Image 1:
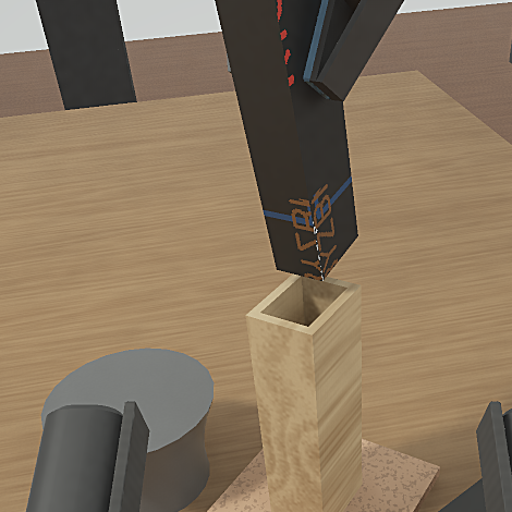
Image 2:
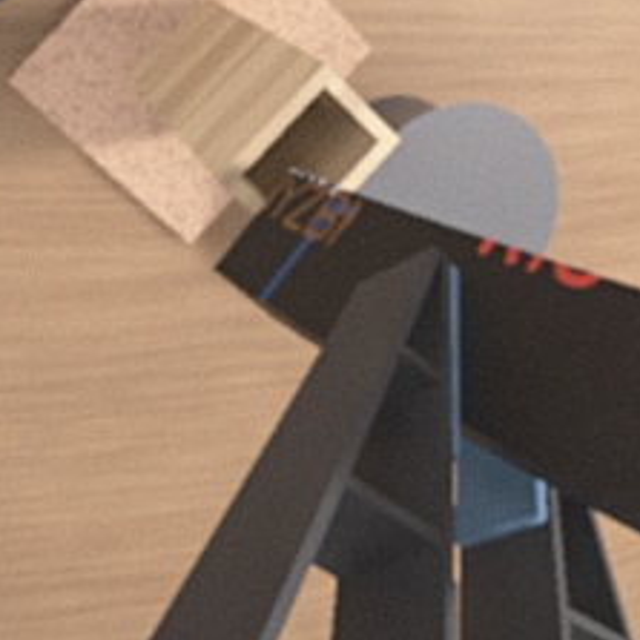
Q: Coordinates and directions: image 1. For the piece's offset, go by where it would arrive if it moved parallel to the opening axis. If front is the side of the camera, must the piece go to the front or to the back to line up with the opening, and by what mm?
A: To the front, 13.1 mm.

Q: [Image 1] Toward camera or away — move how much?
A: 13.1 mm toward the camera.

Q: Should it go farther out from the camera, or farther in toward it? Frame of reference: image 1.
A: Farther in toward the camera, 13.1 mm.

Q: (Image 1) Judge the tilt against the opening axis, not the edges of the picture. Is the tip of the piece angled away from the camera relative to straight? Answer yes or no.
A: yes

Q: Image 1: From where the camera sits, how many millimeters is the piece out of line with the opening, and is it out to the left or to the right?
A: 4.2 mm, to the right

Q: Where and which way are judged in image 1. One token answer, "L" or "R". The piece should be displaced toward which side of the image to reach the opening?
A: L

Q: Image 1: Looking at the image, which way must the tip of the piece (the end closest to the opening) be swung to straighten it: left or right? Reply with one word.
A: left

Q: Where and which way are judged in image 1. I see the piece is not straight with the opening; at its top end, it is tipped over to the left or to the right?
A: It is tipped to the left.

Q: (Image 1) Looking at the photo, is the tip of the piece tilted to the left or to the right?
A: To the right.
